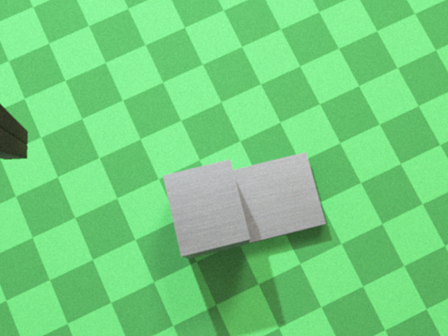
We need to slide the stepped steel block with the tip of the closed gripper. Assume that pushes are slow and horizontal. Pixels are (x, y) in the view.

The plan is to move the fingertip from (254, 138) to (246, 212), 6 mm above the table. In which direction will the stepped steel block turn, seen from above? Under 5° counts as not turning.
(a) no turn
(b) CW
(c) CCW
b
